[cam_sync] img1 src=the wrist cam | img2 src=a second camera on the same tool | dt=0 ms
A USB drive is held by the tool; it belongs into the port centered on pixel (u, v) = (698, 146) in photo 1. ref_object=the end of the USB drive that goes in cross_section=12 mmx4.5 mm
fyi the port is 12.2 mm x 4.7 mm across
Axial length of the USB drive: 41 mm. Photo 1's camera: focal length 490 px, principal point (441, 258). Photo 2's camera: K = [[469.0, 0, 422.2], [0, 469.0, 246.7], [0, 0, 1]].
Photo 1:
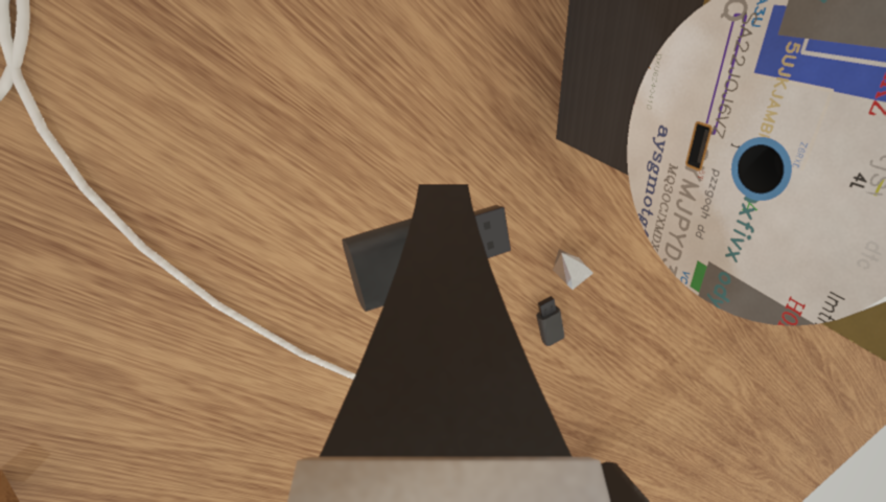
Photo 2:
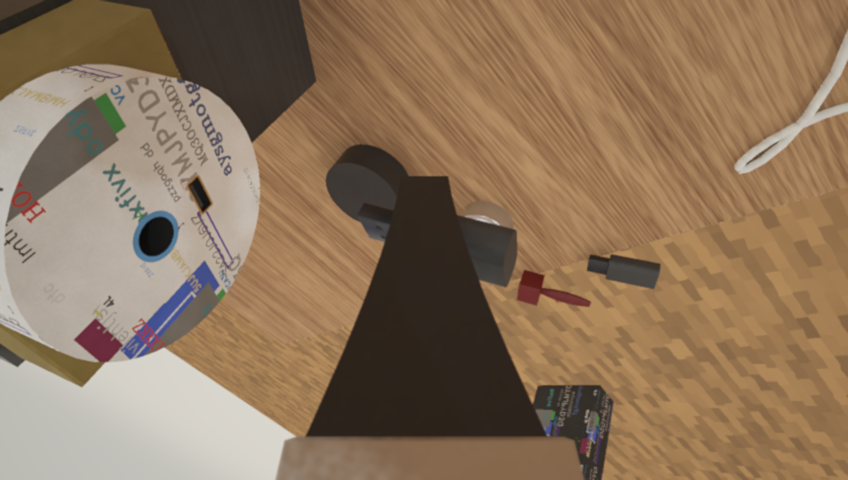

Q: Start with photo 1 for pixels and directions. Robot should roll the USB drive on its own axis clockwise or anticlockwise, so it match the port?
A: clockwise
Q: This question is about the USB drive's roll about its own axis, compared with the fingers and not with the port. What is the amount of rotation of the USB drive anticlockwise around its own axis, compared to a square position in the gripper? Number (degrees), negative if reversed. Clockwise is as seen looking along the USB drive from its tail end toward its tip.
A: 23
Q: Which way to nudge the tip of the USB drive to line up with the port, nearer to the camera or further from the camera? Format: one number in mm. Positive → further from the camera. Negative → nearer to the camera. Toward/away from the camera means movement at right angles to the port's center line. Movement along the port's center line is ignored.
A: -5.3
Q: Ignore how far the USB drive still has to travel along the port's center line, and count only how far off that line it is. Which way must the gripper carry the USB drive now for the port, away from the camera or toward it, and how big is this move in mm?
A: Toward the camera, 5.3 mm.
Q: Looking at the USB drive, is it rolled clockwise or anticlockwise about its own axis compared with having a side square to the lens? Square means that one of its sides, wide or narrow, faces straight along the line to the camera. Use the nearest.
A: Clockwise
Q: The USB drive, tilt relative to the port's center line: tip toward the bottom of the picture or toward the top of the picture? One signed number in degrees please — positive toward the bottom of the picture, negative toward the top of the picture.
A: -4
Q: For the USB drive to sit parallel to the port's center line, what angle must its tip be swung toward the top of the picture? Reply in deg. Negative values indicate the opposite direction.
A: -4
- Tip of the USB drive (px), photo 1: (504, 227)
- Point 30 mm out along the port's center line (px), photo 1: (613, 163)
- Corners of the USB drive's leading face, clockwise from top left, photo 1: (496, 204), (504, 206), (511, 251), (503, 247)
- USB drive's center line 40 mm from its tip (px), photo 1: (356, 274)
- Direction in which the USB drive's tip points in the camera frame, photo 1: [0.91, -0.30, 0.30]
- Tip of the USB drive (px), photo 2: (366, 220)
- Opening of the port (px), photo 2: (200, 195)
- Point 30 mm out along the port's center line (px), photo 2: (276, 218)
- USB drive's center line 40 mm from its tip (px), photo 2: (508, 259)
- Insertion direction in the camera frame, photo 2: [-0.92, -0.27, 0.27]
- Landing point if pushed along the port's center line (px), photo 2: (184, 168)
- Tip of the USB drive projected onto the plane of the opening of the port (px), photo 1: (689, 184)
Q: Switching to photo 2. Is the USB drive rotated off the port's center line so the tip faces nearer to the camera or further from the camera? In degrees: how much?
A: Further, 4 deg
